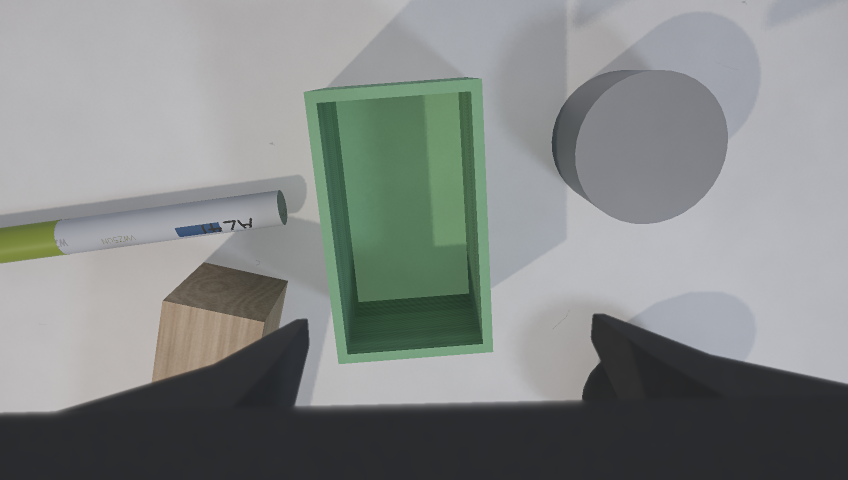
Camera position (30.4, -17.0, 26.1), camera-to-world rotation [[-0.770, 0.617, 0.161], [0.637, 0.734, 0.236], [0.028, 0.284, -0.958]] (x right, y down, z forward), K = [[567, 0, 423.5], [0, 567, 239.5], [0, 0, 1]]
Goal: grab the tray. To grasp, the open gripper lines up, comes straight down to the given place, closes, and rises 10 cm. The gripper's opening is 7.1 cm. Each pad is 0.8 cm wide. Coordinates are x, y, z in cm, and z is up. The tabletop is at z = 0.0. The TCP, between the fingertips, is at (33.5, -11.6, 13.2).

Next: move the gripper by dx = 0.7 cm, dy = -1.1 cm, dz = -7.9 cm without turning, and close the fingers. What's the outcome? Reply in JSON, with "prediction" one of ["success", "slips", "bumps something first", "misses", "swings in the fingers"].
{"prediction": "success"}

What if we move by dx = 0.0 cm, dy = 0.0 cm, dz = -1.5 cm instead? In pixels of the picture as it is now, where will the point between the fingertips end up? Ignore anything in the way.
(447, 304)

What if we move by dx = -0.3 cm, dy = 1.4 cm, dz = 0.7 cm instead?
(499, 375)

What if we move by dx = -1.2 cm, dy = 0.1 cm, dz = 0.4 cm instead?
(493, 307)

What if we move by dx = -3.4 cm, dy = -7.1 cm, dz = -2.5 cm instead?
(372, 9)

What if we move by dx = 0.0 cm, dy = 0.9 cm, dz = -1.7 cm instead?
(467, 325)

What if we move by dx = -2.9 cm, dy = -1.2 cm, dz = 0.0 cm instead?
(514, 218)

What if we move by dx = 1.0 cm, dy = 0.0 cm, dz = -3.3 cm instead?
(417, 301)

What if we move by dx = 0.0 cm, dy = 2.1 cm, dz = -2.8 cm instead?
(487, 336)
